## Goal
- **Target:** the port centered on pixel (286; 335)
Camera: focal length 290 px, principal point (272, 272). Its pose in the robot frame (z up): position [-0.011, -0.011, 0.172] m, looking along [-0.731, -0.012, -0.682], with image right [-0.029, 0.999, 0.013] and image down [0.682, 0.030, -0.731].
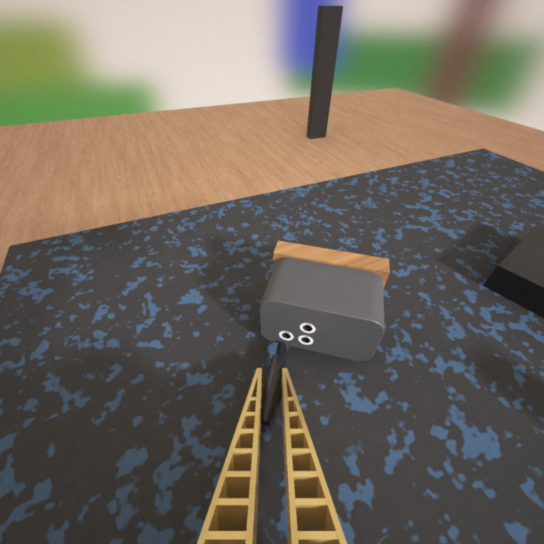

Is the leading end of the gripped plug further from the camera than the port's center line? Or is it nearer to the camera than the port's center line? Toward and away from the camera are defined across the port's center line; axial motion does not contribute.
further
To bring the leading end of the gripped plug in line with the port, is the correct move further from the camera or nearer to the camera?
nearer
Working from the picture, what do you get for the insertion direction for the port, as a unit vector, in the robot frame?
[-0.98, 0.22, 0.00]
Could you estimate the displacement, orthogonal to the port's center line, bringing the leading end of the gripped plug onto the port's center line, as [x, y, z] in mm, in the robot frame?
[0.4, 1.9, 8.4]
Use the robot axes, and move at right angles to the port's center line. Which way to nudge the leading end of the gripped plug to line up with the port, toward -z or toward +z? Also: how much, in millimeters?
+z, 8.4 mm
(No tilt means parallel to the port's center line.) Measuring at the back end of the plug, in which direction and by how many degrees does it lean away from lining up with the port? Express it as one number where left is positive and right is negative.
-2°
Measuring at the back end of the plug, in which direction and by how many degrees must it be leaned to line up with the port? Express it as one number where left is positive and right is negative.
+2°
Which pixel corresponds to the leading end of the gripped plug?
(282, 344)
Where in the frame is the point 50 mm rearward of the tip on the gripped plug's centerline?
(264, 422)
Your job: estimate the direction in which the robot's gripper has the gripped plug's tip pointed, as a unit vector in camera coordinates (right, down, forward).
[0.22, -0.63, 0.74]
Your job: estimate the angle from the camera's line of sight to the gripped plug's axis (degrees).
55 degrees
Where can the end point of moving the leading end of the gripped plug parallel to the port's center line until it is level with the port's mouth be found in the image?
(282, 342)
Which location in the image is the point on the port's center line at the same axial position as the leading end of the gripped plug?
(285, 337)
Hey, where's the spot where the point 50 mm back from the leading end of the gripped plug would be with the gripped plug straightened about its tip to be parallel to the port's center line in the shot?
(261, 423)
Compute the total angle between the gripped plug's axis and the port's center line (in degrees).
3 degrees
